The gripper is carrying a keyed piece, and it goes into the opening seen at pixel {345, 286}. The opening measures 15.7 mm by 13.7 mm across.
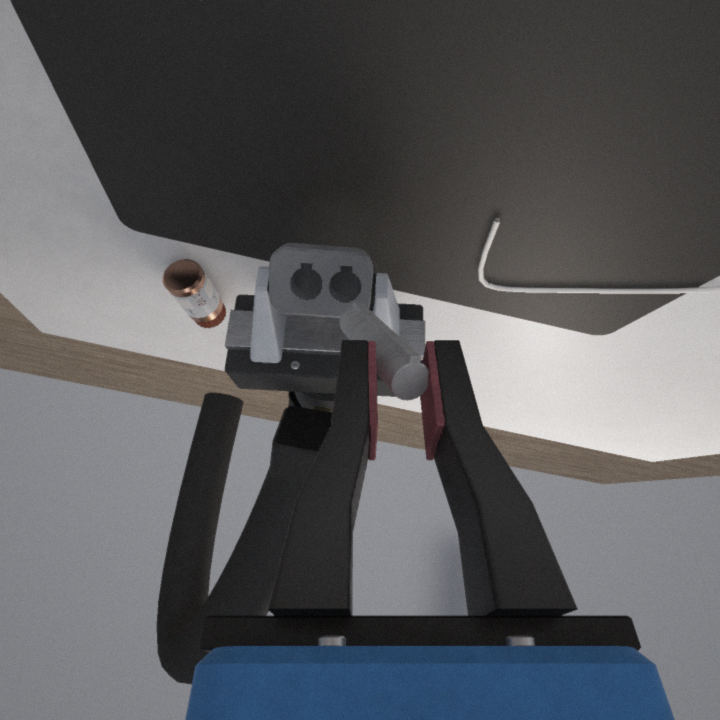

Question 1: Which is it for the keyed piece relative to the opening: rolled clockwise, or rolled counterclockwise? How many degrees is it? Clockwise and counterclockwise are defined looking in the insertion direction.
2° clockwise
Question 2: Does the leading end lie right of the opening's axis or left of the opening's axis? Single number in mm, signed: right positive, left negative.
3.6
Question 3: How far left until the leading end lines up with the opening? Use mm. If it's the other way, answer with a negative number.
3.6
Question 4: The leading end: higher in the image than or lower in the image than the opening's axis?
Lower
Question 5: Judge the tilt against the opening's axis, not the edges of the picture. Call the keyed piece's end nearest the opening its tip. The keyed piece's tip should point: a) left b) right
b
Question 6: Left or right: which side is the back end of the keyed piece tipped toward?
Right
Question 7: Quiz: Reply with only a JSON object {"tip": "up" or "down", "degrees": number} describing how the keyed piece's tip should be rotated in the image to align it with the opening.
{"tip": "down", "degrees": 3}
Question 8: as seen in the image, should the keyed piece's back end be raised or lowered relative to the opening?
it should be raised.
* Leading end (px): [353, 320]
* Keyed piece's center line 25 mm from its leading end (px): [375, 344]
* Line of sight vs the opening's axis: 12°
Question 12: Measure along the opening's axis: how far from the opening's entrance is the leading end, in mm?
Unclear from nearly end-on: probably 6 to 26 mm. A look from the side would settle it.
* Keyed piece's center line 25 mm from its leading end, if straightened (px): [354, 341]
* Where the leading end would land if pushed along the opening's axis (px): [353, 307]
